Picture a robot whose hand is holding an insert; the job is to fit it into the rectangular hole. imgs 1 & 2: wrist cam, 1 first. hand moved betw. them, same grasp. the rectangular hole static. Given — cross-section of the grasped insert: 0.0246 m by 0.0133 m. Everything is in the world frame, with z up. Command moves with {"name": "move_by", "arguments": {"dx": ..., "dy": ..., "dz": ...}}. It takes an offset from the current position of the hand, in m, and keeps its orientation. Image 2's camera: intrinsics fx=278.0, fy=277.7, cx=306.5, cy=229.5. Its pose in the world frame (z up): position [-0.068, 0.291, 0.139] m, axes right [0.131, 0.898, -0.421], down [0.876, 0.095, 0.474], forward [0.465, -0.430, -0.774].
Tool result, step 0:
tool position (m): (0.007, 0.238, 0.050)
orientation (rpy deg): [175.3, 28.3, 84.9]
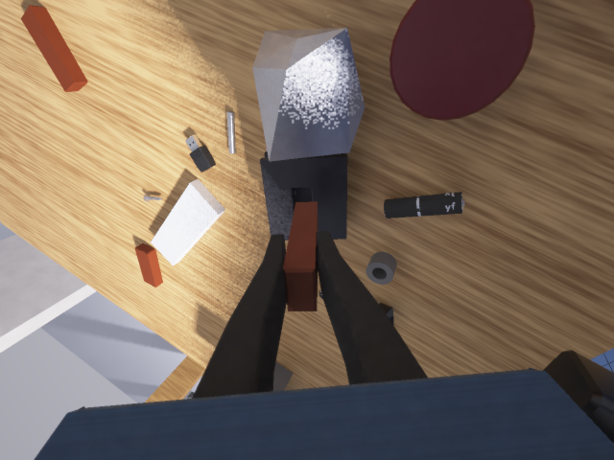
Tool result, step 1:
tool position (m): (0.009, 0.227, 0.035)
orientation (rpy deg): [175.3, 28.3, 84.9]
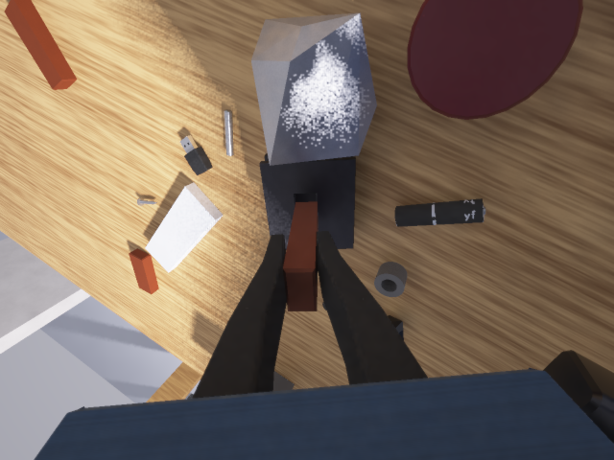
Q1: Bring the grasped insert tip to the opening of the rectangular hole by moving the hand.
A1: {"name": "move_by", "arguments": {"dx": 0.000, "dy": -0.005, "dz": -0.009}}

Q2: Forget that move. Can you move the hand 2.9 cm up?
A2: {"name": "move_by", "arguments": {"dx": 0.000, "dy": 0.000, "dz": 0.029}}
